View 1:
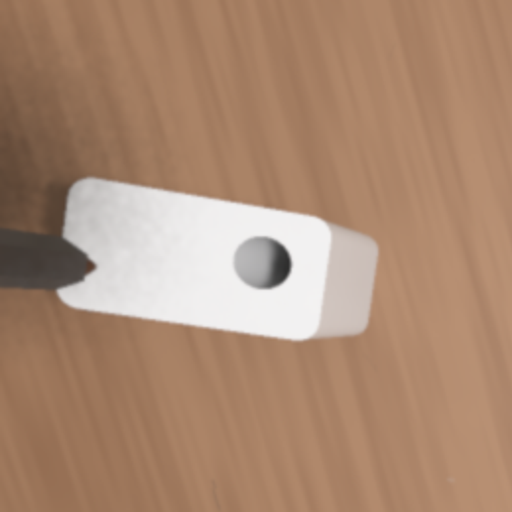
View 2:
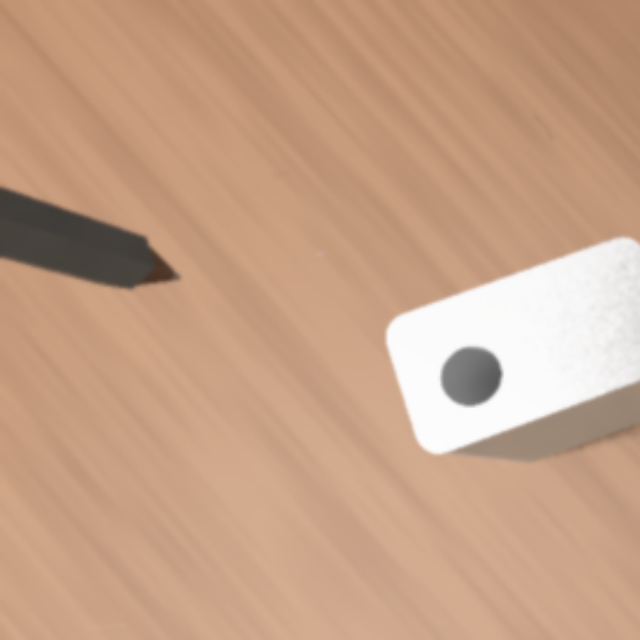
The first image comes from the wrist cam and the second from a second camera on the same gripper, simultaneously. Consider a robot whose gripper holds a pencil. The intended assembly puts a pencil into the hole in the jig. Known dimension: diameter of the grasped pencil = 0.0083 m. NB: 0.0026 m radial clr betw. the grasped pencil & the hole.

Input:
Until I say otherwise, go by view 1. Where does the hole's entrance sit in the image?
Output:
(262,263)
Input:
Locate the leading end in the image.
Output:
(94,267)
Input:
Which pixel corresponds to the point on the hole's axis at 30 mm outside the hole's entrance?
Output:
(216,255)
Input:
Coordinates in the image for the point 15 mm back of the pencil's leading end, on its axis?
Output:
(42,262)
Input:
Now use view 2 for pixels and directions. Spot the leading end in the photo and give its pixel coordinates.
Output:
(178,277)
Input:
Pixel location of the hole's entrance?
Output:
(471,376)
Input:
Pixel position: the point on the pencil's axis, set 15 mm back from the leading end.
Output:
(98,252)
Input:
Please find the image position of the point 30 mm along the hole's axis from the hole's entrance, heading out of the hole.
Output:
(406,357)
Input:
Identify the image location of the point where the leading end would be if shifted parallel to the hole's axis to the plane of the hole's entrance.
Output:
(449,361)
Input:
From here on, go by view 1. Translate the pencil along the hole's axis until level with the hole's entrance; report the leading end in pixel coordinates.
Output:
(274,284)
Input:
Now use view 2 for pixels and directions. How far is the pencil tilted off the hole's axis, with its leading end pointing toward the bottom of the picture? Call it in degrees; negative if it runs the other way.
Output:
0
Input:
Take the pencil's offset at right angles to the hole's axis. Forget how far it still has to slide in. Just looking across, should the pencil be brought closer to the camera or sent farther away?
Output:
closer
